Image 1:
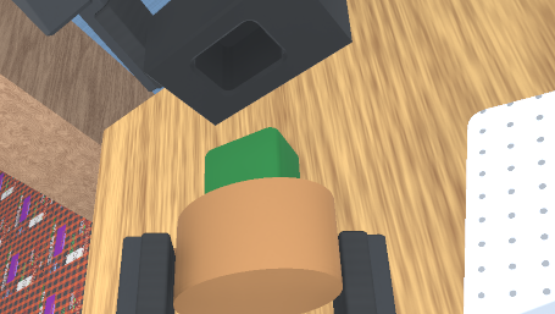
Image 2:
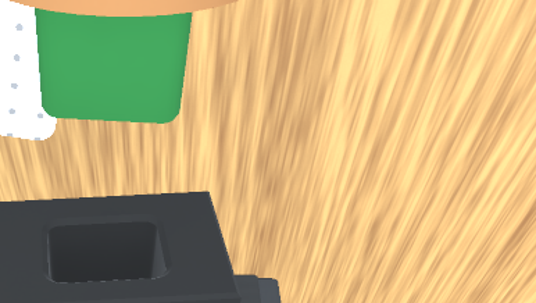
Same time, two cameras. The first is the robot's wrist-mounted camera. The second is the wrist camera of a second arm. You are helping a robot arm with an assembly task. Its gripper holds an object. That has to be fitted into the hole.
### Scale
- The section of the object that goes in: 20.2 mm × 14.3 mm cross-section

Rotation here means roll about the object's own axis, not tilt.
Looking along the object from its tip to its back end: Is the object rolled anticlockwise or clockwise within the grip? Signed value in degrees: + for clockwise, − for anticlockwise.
30
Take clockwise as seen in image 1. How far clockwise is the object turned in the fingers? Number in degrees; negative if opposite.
-30
